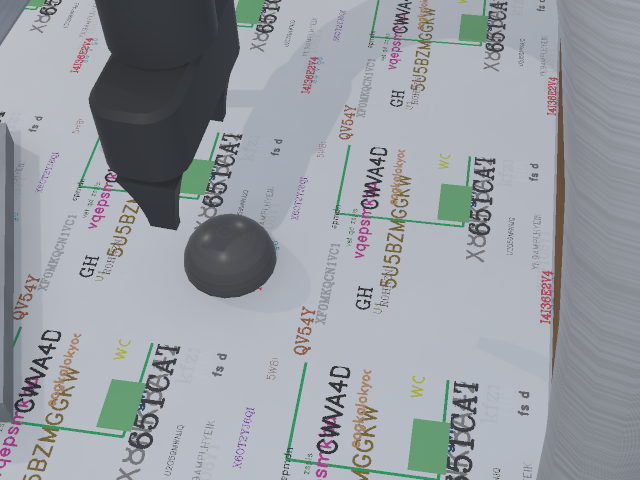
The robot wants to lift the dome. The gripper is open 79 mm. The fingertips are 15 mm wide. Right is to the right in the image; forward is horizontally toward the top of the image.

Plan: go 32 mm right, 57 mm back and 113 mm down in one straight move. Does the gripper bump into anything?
Yes
